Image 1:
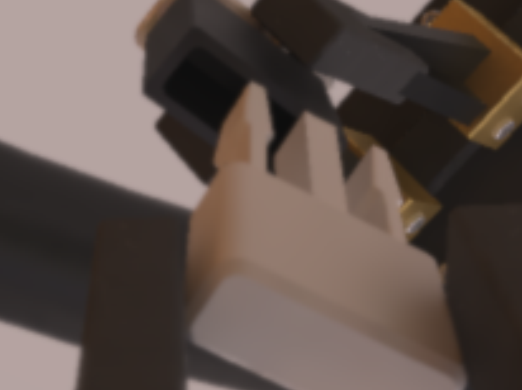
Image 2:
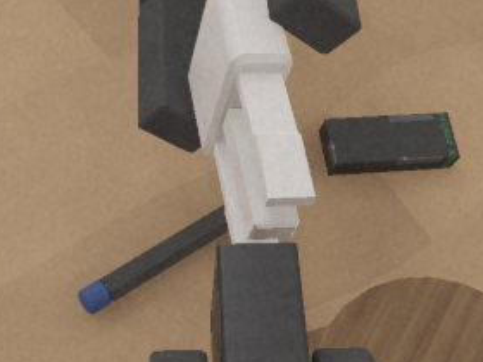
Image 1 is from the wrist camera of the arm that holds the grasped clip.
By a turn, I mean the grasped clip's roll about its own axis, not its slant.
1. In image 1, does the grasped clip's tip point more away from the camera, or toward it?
away

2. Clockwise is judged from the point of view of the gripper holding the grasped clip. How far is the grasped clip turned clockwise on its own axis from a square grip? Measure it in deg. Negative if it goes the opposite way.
30

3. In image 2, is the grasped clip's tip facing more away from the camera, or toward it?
toward

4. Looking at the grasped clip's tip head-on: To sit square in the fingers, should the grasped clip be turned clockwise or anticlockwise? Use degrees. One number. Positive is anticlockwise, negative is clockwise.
-30

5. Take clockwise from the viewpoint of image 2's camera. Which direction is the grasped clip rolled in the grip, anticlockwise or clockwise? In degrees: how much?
anticlockwise, 30°
